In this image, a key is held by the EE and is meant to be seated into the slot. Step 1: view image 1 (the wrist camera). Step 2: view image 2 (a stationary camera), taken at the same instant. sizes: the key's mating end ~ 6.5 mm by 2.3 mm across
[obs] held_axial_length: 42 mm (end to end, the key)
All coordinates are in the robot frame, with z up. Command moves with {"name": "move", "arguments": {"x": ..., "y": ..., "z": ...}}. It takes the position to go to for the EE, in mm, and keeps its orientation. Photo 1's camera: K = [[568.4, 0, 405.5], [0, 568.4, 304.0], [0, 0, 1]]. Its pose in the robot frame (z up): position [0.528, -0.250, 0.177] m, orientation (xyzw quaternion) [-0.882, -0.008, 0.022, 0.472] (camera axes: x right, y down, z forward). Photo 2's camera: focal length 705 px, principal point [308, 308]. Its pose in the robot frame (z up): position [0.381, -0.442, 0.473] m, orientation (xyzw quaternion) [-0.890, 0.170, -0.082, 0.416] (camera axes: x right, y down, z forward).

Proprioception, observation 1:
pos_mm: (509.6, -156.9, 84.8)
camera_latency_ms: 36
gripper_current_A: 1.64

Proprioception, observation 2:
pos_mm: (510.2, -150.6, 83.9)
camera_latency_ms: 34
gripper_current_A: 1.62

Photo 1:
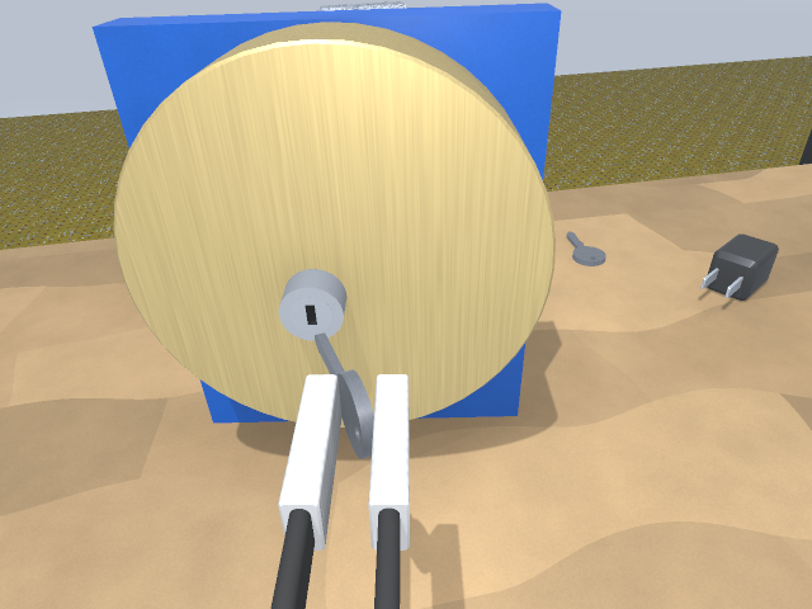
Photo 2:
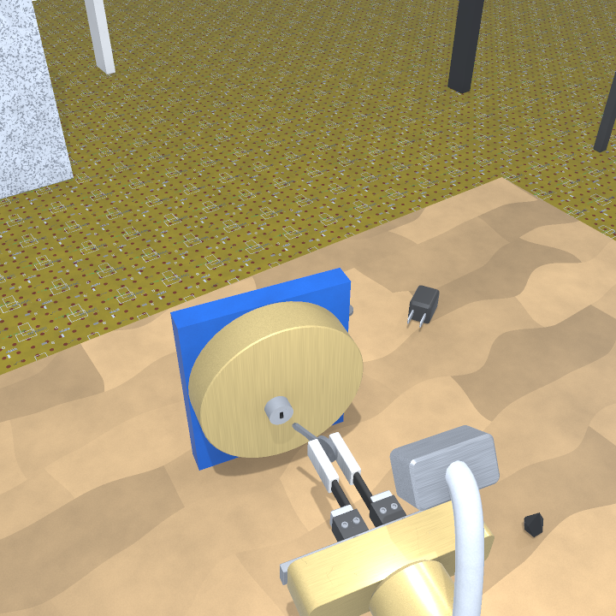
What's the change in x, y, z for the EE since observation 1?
(0.6, 6.3, -0.9)
